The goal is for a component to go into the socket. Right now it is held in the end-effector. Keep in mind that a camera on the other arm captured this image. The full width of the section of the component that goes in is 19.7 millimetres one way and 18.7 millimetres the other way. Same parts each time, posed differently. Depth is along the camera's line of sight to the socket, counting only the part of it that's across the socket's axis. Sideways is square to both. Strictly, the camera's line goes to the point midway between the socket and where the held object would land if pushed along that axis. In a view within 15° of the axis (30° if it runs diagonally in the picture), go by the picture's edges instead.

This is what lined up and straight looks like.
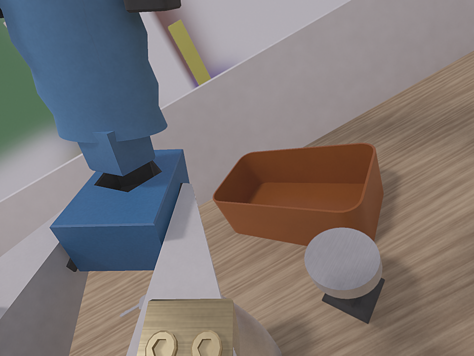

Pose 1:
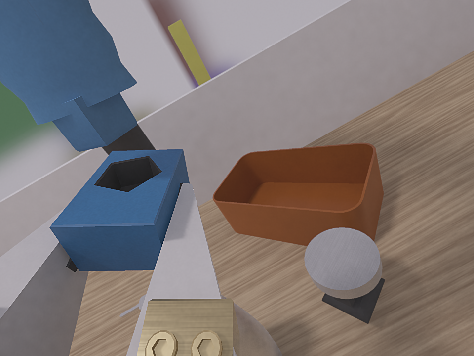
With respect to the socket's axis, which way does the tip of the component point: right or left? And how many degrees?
14.0° right
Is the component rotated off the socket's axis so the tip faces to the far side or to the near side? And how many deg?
8.5° to the near side
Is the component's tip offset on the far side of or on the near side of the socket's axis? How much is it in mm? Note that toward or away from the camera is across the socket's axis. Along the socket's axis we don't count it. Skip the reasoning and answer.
3.6 mm to the far side
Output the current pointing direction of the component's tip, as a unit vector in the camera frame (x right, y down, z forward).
[0.32, 0.77, 0.55]

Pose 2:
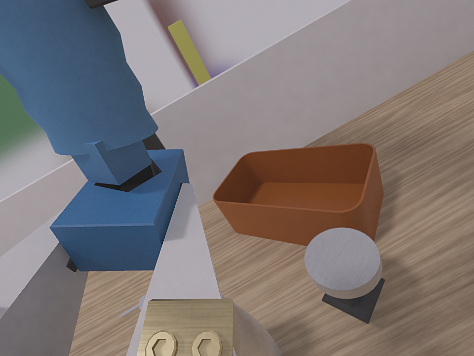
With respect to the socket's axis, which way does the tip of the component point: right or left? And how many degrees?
7.5° right
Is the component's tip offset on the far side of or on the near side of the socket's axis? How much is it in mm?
2.2 mm to the near side
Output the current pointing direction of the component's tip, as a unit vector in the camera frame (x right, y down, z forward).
[0.18, 0.78, 0.60]

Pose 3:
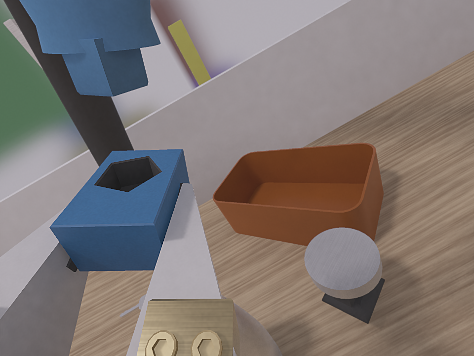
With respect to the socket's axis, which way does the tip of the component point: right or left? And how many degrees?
0.4° right
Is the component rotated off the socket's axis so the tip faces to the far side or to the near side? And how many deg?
0.2° to the near side
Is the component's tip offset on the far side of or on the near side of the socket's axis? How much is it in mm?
7.1 mm to the far side
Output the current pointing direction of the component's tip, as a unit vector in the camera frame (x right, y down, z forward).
[0.05, 0.81, 0.59]

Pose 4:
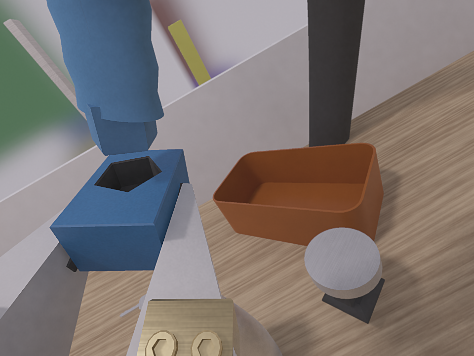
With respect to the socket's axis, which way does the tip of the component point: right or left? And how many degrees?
6.0° left
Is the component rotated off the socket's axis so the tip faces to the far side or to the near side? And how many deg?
1.8° to the near side
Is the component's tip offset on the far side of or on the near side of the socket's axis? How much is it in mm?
0.1 mm to the far side
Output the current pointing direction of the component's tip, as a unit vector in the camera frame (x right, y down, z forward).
[-0.03, 0.85, 0.52]

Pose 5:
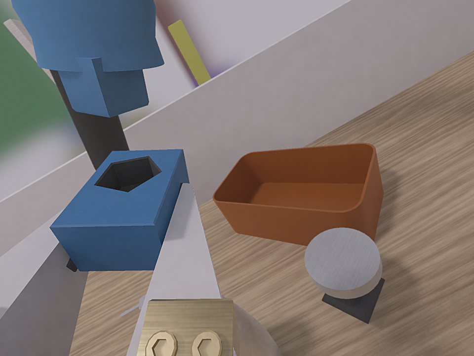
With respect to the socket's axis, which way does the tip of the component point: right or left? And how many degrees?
2.3° left
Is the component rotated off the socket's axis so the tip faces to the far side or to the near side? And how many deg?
1.5° to the far side
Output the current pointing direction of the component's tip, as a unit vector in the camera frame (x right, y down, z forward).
[0.00, 0.81, 0.59]

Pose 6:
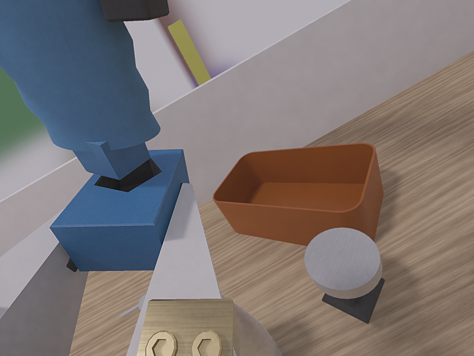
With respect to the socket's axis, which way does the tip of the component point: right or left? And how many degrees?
5.1° right
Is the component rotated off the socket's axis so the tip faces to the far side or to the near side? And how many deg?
9.5° to the far side
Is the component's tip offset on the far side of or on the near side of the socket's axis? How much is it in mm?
1.7 mm to the far side
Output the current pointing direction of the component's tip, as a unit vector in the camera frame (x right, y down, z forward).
[0.04, 0.68, 0.73]

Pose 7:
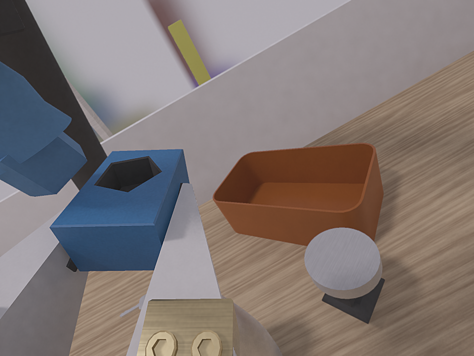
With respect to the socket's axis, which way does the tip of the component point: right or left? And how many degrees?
25.8° right
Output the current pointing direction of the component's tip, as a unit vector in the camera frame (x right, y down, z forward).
[0.43, 0.59, 0.68]
